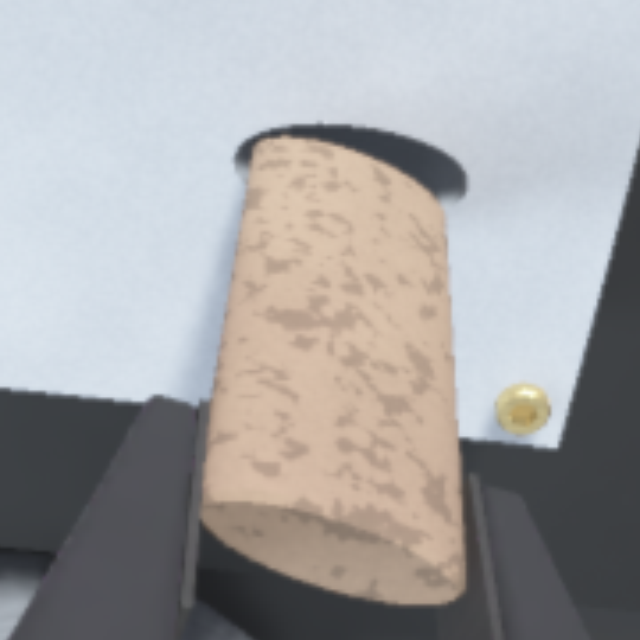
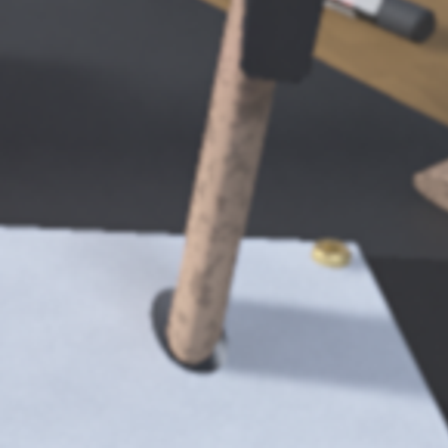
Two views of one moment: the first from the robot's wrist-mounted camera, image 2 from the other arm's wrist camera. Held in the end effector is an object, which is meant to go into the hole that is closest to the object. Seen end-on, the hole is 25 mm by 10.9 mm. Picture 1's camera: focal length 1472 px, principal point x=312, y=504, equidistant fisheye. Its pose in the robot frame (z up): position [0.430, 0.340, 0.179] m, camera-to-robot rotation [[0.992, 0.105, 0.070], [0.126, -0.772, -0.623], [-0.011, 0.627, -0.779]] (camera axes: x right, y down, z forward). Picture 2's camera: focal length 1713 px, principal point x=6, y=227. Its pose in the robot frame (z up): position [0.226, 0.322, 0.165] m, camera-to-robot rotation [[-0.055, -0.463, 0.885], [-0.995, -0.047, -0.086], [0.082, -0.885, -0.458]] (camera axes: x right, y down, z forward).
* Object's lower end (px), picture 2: x=195, y=327
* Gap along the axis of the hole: 0 mm
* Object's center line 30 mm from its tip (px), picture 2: x=233, y=144

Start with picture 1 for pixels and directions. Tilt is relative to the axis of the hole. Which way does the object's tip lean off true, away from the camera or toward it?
Toward
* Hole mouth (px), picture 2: x=188, y=329
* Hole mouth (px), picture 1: x=351, y=172
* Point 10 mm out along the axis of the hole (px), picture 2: x=197, y=269
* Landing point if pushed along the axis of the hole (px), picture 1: x=350, y=181
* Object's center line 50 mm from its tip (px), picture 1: x=335, y=488

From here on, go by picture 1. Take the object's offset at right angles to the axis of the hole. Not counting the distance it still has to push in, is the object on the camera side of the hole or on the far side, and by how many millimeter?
On the far side, 1 mm.

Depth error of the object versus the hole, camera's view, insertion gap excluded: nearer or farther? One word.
farther
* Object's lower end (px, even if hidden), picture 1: x=350, y=183
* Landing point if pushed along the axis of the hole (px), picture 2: x=195, y=329

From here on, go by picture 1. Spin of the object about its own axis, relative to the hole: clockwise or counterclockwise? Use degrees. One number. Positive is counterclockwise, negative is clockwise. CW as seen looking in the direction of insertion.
-15.4

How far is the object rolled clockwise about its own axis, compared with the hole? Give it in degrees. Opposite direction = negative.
15.4
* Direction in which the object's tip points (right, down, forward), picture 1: [0.04, -0.65, 0.76]
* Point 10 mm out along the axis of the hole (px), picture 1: x=352, y=216

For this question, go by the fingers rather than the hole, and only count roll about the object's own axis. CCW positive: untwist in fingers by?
+3.6°

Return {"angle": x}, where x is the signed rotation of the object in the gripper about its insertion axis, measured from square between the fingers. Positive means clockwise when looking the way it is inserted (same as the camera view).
{"angle": 3.6}
